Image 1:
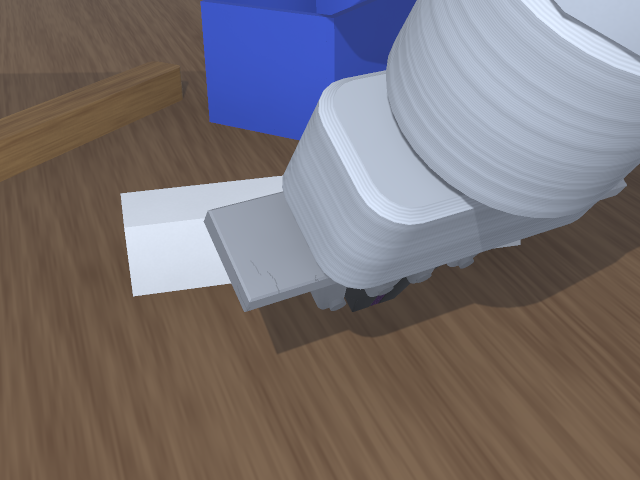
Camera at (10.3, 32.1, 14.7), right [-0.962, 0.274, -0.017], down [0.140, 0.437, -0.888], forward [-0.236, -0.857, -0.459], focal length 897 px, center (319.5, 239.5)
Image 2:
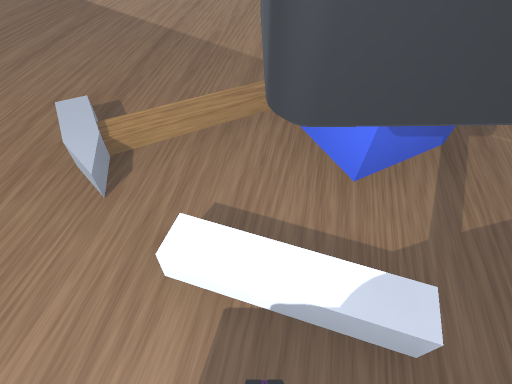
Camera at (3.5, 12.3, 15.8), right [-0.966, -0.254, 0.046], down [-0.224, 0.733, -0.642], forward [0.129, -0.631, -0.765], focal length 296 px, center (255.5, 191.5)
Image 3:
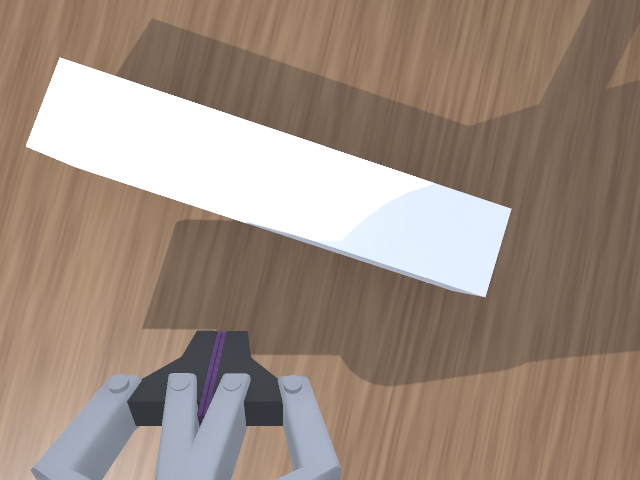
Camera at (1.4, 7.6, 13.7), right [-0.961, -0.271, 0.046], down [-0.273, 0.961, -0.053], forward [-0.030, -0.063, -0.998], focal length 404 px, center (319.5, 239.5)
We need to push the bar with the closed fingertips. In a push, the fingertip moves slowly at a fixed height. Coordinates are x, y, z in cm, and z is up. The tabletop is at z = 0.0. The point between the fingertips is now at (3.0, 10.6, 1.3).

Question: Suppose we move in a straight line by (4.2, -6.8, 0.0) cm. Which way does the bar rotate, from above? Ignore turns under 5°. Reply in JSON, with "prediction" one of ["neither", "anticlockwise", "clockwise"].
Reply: {"prediction": "clockwise"}

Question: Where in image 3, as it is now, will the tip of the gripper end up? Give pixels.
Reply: (153, 91)

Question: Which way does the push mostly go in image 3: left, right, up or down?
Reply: up

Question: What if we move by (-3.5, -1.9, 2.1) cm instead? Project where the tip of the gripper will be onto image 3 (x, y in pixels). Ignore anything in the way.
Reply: (363, 322)

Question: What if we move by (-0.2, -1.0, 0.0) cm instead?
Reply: (240, 314)
